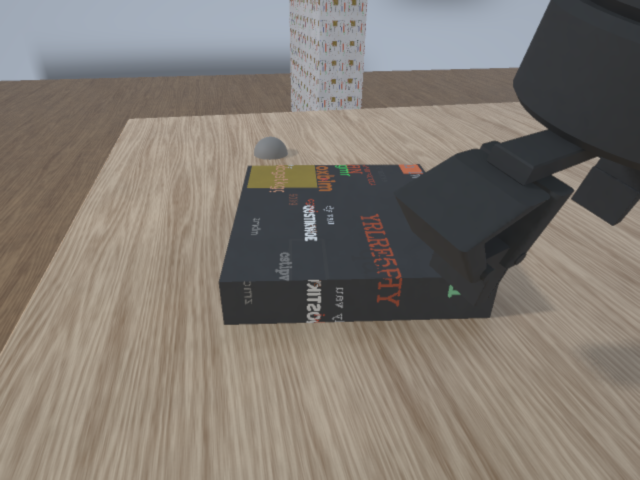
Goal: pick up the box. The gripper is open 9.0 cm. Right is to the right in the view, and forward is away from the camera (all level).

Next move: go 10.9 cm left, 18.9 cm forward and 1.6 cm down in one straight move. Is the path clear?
Yes.
